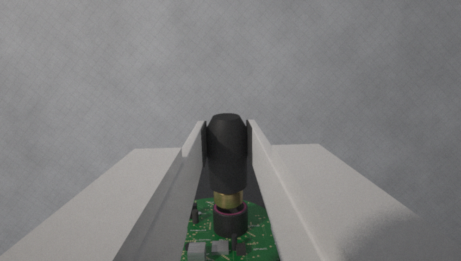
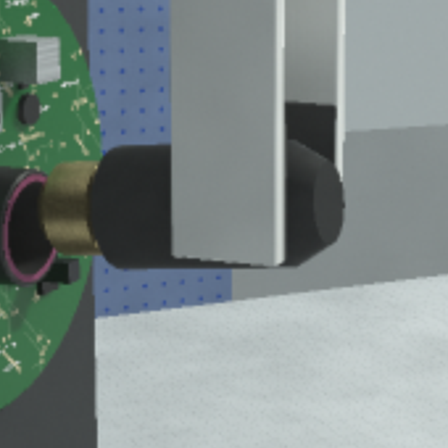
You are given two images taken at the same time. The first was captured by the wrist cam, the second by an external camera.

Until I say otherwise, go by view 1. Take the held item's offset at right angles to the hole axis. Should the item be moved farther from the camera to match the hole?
Yes
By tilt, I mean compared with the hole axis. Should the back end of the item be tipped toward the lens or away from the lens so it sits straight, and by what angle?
Away from the lens, 6°
